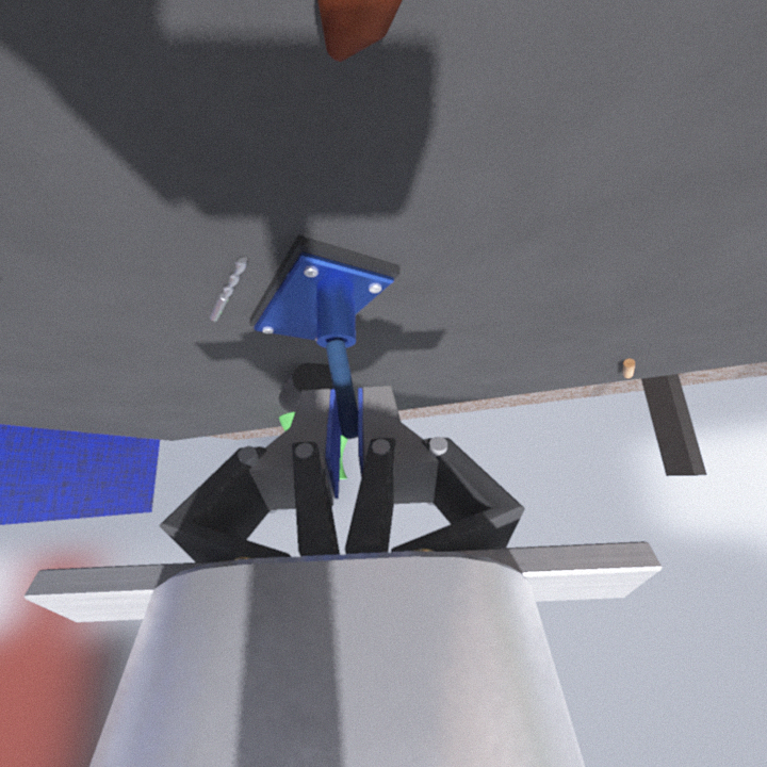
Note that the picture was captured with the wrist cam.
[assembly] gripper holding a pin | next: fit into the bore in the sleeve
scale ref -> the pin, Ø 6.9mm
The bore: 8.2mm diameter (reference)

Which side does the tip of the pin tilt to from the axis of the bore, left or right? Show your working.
Tip at (334, 342)
30 mm back along its center line: (349, 421)
If it were straight, that would be at (336, 425)
The difference has a component of 13.5 px right
At about 3.0 px/mm, that's 13.5 / 3.0 = 4.5 mm
Its tail end leans asin(4.5 / 30) = 9° that way, so its tip points left
Answer: left

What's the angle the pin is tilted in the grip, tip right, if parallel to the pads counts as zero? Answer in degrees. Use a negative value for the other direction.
-9

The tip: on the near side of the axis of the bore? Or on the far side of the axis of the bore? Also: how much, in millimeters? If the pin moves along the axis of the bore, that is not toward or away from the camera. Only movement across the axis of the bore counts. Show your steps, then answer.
Tip at (334, 342), bore at (336, 341)
Gap along the axis ≈ 2.2 mm
Pushed straight in, it lands at (334, 336)
Its miss has a component of 5.3 px to the near side
Scale that way ≈ 1.03 px/mm
Offset = 5.3 / 1.03 = 5.1 mm
Answer: 5.1 mm to the near side

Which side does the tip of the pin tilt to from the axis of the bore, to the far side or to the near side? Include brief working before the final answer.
Tip at (334, 342)
30 mm back along its center line: (349, 421)
If it were straight, that would be at (336, 425)
The difference has a component of 1.5 px to the near side
At about 0.5 px/mm, that's 1.5 / 0.5 = 3.0 mm
Its tail end leans asin(3.0 / 30) = 6° that way, so its tip points to the far side
Answer: far side
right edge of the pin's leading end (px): (340, 341)
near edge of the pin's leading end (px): (334, 339)
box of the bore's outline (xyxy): [325, 337, 347, 345]
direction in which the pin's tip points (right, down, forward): [-0.20, -0.91, 0.36]
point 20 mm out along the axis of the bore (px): (337, 393)
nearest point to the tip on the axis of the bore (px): (336, 347)
